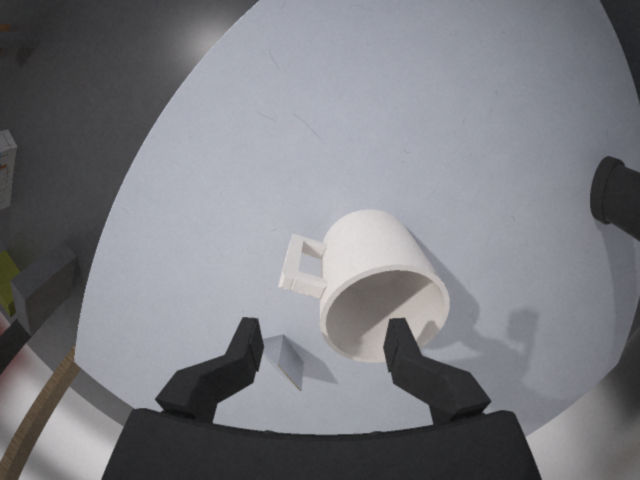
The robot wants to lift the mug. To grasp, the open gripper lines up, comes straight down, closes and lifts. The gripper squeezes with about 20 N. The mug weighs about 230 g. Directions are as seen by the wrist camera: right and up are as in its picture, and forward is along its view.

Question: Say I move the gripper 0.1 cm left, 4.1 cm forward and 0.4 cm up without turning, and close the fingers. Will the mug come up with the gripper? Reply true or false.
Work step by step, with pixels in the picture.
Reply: Open fingertips: (272, 306) and (369, 307)
Their height above the table: 7.0 cm
Way in: clear.
The fingers overlap it by 1.8 cm from their tips.
Width at the pads: 0.5 cm
Once gripped, the pads press on it about 5° from head-on.
Weight: about 230 g
Center of mass: (367, 274), 3.4 cm horizontally from the middle of where it's gripped
The pads can hold that.
Answer: true
